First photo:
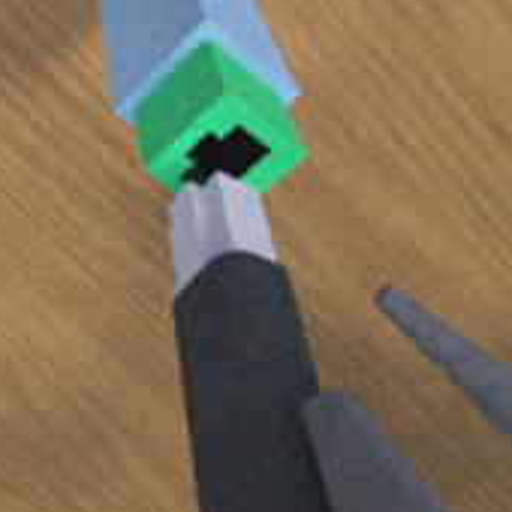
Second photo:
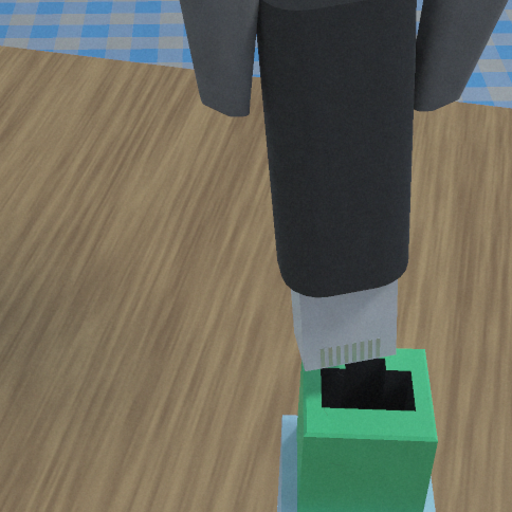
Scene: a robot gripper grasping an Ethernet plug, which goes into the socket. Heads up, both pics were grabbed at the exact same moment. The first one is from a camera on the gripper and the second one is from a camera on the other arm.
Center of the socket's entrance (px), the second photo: (367, 389)
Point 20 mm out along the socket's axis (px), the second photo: (382, 274)

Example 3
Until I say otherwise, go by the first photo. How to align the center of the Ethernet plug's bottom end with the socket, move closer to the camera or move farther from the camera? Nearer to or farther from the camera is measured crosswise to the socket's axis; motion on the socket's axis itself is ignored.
Closer
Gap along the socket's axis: 0.0073 m

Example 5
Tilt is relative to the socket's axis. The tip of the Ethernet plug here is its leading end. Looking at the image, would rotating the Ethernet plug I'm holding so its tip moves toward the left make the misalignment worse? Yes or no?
No

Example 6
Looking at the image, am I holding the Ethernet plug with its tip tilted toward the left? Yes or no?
No
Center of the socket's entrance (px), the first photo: (225, 164)
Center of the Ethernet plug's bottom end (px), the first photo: (212, 207)
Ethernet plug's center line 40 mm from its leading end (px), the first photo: (267, 478)

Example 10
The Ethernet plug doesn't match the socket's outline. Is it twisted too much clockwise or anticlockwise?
anticlockwise

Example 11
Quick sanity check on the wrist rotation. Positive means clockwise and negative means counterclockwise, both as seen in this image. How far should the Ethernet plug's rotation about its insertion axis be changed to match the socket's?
12°
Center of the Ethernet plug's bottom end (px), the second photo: (344, 344)
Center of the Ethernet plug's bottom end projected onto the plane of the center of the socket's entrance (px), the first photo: (204, 177)

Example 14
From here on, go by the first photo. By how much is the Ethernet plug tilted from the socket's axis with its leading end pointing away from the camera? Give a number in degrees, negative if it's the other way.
-6

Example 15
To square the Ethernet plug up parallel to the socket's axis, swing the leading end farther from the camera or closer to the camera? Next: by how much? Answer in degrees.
Farther, 6°
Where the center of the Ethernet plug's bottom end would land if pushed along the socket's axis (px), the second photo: (340, 384)
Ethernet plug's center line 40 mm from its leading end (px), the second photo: (336, 83)

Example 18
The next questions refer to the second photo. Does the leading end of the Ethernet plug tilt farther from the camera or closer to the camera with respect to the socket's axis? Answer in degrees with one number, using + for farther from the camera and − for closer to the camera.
5
